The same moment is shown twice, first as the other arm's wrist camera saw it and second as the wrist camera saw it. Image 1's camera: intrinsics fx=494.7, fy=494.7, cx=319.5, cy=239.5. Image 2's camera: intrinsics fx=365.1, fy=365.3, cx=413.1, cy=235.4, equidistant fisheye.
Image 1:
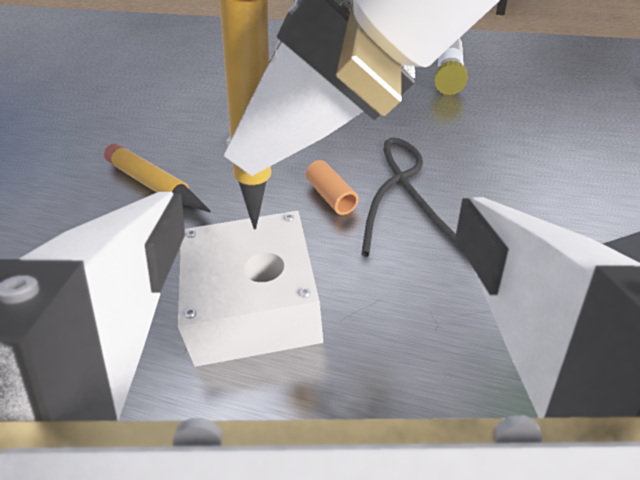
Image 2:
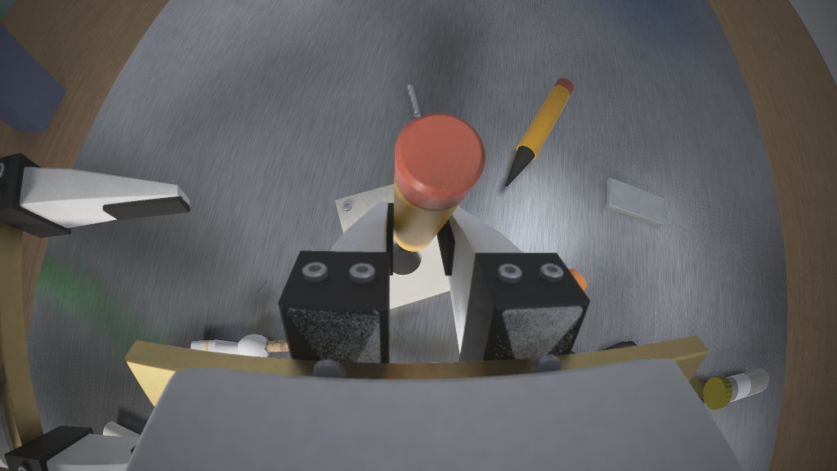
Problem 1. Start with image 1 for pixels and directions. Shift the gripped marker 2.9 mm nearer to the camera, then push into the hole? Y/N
No. Tilt the gripped marker's back end 6.4° to the left and 2.3° further from the camera, pivoting on its leading end. Then make that move, and slide it straight in.

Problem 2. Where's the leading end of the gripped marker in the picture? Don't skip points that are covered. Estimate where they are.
[254, 228]

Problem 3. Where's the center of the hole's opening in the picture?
[264, 267]

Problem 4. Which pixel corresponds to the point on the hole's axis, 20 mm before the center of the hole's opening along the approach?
[258, 236]

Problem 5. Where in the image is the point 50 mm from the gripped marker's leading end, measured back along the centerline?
[250, 131]

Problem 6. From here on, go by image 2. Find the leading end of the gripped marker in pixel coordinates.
[409, 242]

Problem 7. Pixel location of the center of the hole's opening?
[402, 256]

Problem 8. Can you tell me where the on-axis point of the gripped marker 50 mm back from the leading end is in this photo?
[417, 221]

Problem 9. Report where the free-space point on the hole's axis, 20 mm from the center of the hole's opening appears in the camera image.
[404, 247]

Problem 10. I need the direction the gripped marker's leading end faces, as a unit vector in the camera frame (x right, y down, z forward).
[-0.06, 0.15, 0.99]

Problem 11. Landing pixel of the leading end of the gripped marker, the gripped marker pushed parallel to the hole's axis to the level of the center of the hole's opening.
[407, 253]

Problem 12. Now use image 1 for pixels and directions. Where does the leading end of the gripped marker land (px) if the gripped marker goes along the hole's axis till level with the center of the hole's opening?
[261, 263]

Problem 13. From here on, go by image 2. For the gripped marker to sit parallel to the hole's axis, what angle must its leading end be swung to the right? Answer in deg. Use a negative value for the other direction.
0.1
